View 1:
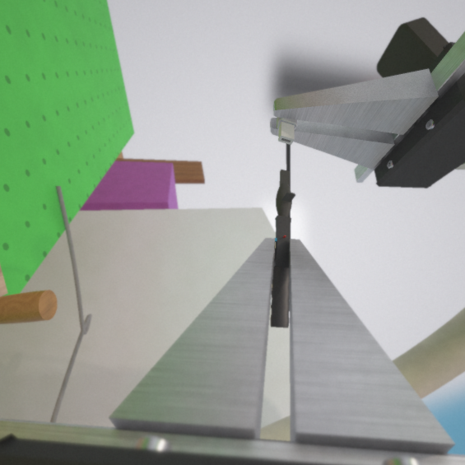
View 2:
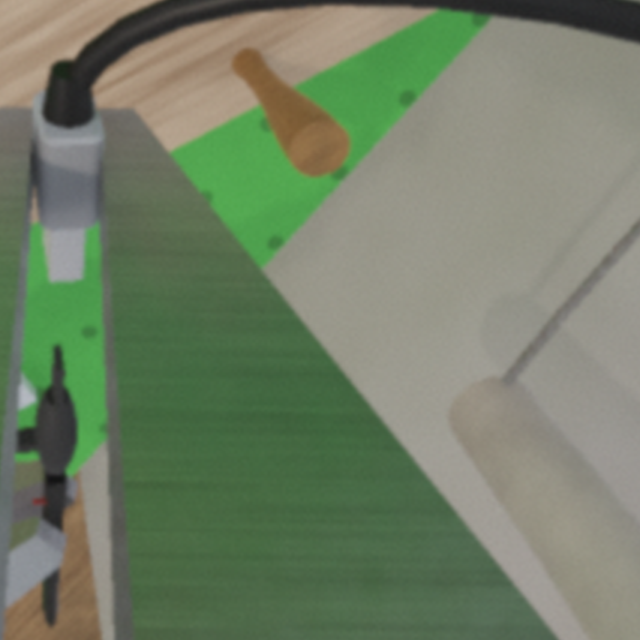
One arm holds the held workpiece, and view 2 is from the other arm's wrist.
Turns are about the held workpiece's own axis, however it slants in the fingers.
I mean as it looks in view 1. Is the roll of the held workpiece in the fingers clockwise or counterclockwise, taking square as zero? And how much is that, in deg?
19° clockwise

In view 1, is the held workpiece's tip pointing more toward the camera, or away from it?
Away
